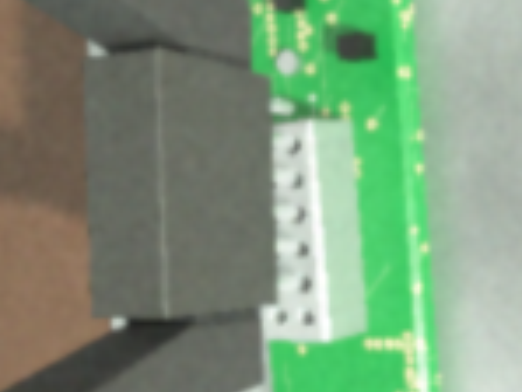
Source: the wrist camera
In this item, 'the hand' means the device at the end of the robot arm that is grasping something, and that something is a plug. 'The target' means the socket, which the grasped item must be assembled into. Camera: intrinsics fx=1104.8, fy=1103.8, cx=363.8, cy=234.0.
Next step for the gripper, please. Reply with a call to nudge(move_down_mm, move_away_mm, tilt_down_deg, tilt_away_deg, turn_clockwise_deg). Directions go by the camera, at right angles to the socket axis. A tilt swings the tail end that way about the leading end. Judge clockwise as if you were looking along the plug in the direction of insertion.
nudge(5.7, 0.2, 4, 9, 0)
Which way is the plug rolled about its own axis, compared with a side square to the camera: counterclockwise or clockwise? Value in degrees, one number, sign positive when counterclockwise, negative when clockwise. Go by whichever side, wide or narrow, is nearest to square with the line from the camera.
6
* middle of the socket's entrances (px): (285, 232)
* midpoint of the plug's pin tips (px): (275, 195)
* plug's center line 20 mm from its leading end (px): (198, 189)
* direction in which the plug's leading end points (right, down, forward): [0.43, 0.00, 0.90]
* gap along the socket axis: 1.7 mm
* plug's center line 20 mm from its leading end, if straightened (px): (180, 202)
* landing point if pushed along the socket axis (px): (282, 194)
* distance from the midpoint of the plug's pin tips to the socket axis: 5.7 mm
